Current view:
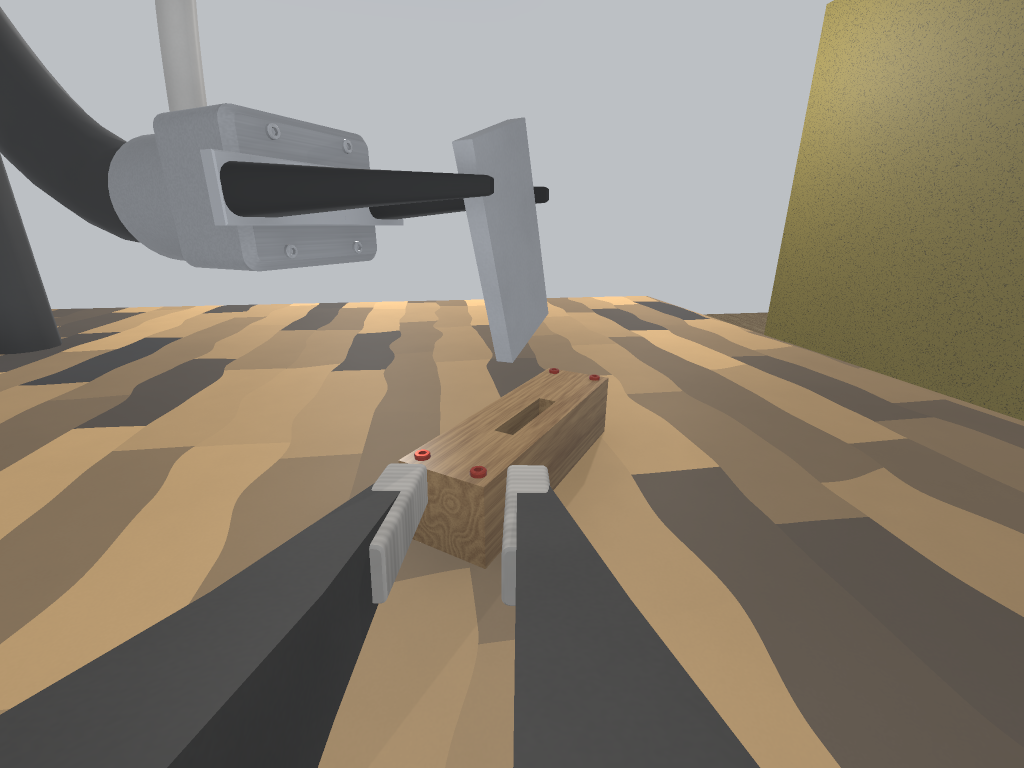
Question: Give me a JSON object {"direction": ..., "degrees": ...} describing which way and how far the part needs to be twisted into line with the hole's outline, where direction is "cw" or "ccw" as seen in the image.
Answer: {"direction": "cw", "degrees": 5}
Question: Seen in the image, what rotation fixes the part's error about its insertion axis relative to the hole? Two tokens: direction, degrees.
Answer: clockwise 5
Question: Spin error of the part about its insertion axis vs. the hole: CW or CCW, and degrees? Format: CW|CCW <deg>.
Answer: CCW 5
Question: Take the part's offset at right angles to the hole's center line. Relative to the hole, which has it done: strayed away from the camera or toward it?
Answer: toward
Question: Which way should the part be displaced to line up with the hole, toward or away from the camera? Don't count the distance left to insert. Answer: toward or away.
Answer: away
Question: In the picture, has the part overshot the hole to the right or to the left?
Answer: It has overshot to the left.
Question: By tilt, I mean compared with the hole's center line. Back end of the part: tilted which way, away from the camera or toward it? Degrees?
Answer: Toward the camera, 16°
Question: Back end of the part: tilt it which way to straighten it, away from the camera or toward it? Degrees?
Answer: Away from the camera, 16°
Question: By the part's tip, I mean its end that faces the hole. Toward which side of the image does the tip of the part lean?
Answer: Right
